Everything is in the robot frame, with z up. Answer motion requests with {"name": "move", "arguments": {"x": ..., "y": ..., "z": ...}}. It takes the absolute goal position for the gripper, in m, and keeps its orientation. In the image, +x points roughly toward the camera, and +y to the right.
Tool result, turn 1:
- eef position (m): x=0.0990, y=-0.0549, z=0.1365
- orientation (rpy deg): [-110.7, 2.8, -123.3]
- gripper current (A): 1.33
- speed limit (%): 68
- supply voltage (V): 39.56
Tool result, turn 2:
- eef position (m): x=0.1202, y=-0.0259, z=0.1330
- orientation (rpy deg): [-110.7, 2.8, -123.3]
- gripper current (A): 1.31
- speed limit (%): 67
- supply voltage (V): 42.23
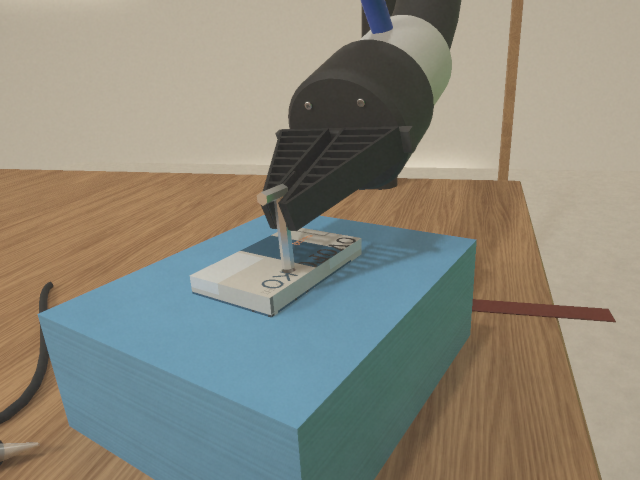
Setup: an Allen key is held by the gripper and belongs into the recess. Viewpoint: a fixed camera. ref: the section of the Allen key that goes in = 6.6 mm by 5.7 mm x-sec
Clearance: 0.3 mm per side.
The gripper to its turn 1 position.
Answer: {"name": "move", "arguments": {"x": 0.0990, "y": -0.0549, "z": 0.1365}}
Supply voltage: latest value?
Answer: 42.23 V
